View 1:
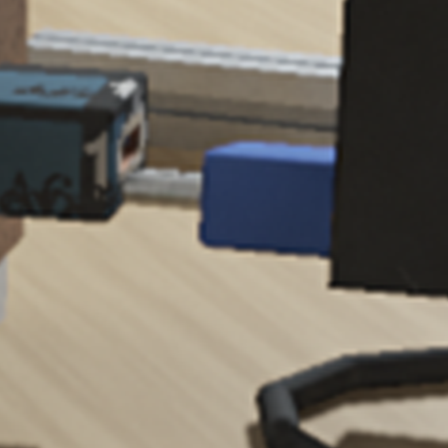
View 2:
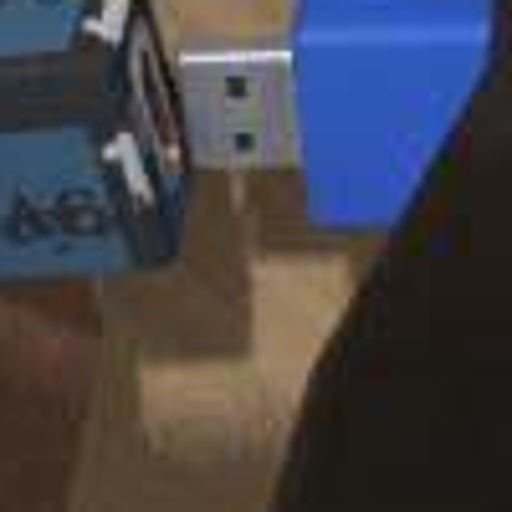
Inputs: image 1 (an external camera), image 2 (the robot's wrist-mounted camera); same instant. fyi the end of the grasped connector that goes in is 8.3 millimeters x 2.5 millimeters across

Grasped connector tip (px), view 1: (134, 187)
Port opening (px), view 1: (130, 146)
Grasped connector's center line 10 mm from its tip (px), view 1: (255, 197)
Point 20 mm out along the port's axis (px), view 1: (376, 163)
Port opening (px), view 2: (157, 112)
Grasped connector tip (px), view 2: (185, 104)
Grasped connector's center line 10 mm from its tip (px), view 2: (359, 100)
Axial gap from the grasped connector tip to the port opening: 1 mm
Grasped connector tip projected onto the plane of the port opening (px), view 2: (172, 106)
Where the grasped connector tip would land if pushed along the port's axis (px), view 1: (124, 186)
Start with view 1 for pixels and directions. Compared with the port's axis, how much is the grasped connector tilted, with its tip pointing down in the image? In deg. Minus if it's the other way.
-1
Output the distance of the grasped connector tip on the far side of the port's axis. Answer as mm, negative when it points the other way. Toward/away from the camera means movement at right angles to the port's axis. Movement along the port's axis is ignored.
-1
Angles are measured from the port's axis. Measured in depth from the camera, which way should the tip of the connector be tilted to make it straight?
Toward the camera
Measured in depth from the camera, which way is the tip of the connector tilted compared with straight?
Away from the camera
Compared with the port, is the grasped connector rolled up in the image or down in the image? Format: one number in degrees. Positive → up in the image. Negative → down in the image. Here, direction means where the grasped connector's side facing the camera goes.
9
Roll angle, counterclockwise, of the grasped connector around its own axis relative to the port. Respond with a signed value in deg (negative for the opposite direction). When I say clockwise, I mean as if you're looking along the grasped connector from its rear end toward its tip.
-9
